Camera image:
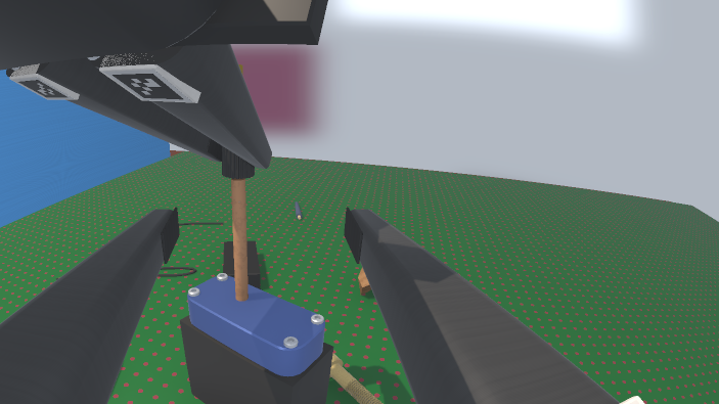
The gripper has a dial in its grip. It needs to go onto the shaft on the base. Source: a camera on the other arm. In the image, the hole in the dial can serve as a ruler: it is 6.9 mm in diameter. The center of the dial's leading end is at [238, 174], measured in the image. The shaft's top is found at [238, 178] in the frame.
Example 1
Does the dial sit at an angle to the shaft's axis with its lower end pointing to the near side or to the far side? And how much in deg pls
1.3° to the far side
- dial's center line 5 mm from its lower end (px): [238, 163]
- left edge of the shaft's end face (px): [231, 178]
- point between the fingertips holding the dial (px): [241, 156]
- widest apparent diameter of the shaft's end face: 14 px
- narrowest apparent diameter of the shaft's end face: 4 px
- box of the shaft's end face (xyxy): [231, 176, 245, 180]
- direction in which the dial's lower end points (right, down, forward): [-0.03, 0.94, 0.33]
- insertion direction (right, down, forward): [0.01, 0.95, 0.31]
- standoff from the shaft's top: 2.0 mm
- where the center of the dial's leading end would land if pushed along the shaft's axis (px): [238, 178]
